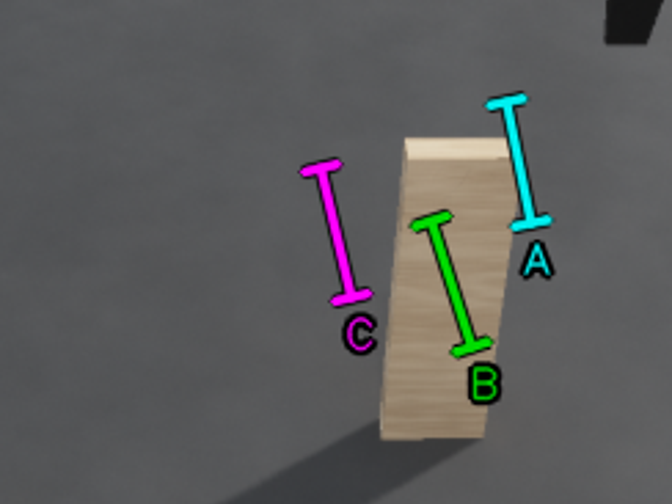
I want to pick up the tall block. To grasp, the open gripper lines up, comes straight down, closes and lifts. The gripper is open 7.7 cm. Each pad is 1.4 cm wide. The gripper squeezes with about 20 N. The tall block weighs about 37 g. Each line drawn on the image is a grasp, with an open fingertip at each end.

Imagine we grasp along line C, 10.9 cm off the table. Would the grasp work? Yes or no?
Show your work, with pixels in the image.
Open fingertips: (320, 168) and (351, 297)
Way in: clear.
Between the pads: nothing. They close 1.9 cm to the side of it.
Answer: No
